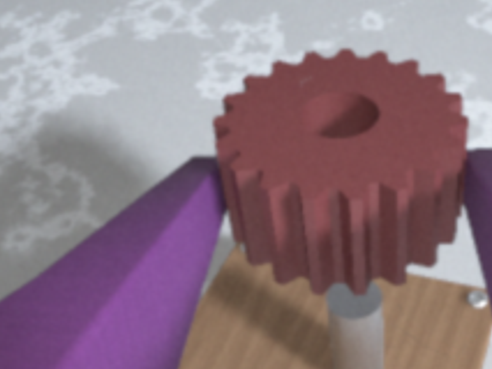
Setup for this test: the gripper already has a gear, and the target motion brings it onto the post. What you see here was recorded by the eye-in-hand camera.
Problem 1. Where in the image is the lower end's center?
(345, 208)
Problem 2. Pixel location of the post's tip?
(354, 297)
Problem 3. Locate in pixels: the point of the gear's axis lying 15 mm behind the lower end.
(341, 146)
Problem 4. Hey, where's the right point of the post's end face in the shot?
(382, 295)
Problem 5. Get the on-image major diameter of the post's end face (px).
56
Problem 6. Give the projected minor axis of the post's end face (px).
42
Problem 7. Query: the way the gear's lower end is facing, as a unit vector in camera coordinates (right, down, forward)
[0.03, 0.85, 0.53]
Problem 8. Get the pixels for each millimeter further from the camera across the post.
3.5
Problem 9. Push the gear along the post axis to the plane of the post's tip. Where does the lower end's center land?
(350, 296)
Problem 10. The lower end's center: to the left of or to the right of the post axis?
Left
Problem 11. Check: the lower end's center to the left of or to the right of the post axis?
Left
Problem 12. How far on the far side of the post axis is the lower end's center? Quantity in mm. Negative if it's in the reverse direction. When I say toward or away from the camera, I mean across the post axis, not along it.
0
